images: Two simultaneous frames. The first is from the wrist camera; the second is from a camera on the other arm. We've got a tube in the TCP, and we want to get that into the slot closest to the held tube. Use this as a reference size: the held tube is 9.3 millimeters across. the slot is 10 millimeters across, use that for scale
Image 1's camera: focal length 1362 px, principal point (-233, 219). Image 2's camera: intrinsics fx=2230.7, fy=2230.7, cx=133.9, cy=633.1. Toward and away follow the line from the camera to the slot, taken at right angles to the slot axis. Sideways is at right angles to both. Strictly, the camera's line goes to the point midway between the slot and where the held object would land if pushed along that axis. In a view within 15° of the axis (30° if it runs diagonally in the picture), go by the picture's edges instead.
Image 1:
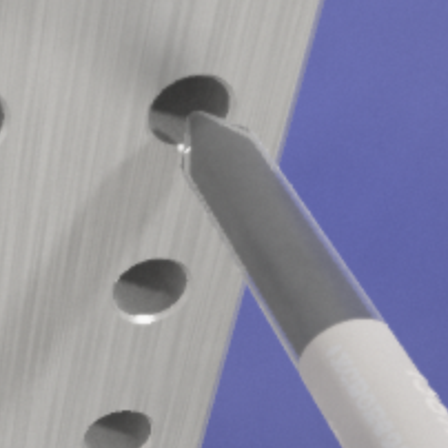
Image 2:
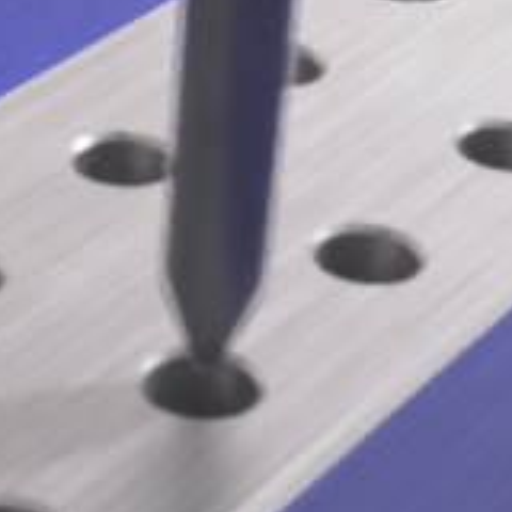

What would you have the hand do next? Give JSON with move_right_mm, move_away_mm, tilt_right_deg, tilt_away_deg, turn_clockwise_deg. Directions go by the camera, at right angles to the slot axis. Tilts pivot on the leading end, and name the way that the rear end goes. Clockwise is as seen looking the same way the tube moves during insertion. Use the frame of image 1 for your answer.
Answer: {"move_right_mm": -0.2, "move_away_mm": 0.2, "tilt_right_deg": 0, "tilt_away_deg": -1, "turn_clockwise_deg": 0}
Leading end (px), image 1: (195, 118)
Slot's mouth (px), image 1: (190, 114)
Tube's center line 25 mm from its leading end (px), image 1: (277, 247)
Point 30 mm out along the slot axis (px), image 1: (287, 268)
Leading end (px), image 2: (205, 366)
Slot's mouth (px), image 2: (201, 382)
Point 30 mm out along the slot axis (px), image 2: (230, 55)
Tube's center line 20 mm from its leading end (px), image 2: (224, 157)
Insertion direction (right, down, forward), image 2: [-0.05, 0.76, 0.64]
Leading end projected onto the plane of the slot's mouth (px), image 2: (203, 380)
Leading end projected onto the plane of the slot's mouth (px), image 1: (191, 112)
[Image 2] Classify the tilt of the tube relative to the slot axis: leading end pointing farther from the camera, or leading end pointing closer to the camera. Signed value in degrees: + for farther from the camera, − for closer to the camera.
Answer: 1
